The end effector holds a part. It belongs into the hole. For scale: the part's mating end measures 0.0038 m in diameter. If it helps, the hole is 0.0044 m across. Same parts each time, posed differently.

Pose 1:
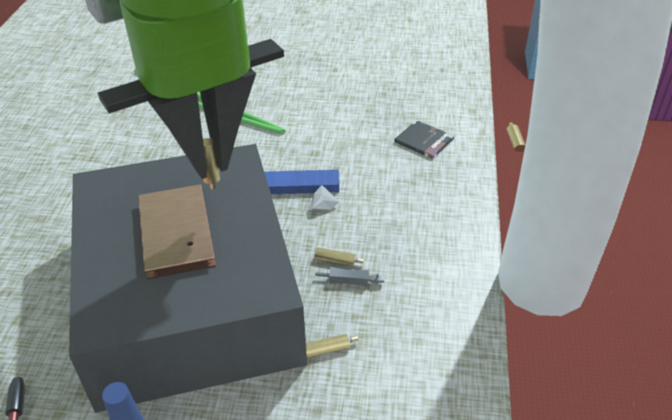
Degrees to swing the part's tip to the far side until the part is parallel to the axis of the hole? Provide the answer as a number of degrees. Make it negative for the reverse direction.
0
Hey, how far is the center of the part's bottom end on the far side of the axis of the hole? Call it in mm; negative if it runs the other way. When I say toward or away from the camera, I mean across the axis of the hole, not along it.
25.7
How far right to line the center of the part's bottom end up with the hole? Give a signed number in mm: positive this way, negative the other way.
-23.5
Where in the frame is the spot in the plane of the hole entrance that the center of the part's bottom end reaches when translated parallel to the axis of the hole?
(217, 213)
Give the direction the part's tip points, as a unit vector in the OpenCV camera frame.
[0.01, 0.73, 0.68]
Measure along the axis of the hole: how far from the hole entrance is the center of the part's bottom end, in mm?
25.9 mm

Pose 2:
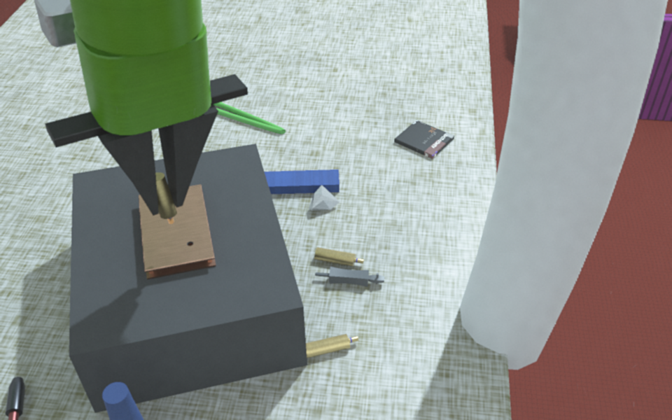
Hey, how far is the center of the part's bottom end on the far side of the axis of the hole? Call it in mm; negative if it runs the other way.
0.0
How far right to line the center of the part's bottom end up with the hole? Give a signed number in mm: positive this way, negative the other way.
9.2
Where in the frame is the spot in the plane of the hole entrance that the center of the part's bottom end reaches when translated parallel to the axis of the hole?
(177, 246)
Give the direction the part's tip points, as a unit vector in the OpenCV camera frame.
[0.09, 0.72, 0.68]
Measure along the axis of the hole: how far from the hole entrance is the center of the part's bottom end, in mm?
24.1 mm
